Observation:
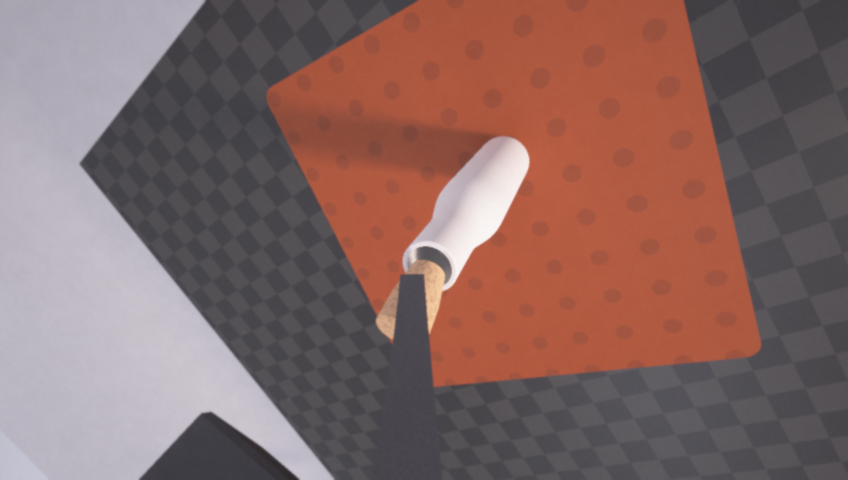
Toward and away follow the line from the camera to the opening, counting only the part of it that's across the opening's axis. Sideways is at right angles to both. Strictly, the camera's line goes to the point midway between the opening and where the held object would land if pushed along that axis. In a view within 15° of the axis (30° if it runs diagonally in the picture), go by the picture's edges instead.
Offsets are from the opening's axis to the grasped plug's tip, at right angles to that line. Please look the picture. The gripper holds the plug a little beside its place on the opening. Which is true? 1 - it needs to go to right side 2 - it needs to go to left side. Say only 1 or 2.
2
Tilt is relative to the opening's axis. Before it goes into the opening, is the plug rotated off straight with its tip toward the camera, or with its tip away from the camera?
It's rotated with its tip toward the camera.
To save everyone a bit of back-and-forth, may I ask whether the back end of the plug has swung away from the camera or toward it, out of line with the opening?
Away
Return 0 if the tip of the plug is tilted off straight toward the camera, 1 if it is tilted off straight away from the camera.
0
